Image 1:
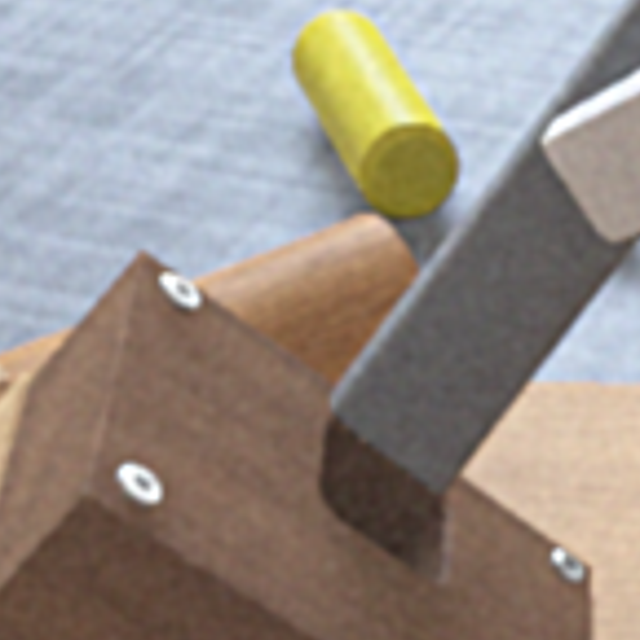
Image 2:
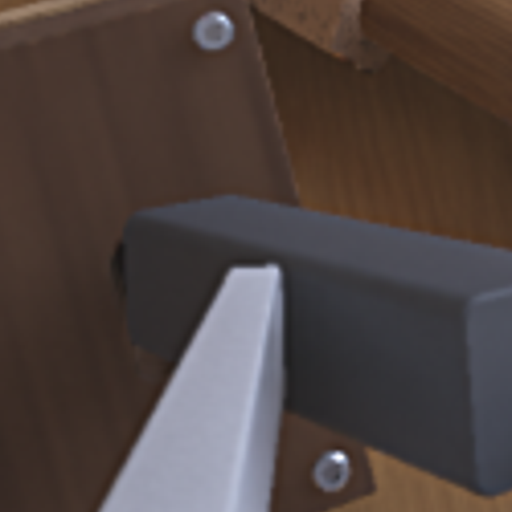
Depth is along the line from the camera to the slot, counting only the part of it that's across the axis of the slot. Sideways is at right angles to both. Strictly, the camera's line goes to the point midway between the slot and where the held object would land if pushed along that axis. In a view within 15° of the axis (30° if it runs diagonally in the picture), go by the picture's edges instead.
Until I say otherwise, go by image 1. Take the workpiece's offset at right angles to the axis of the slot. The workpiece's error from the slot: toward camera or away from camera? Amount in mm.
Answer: Toward camera, 2 mm.

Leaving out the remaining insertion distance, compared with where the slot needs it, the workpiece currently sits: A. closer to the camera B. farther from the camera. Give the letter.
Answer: A

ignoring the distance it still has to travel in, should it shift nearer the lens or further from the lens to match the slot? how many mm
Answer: further from the lens, 2 mm

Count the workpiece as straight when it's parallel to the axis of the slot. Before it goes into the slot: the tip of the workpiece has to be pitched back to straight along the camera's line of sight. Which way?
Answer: Away from the lens

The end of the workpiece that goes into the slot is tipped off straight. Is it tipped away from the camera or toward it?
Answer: toward

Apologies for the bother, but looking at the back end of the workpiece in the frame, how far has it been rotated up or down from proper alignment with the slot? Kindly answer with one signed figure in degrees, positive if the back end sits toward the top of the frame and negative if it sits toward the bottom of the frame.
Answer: +8°

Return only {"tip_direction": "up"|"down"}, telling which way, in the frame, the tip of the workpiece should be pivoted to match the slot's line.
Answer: {"tip_direction": "up"}

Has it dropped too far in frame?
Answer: No

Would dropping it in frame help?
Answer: Yes
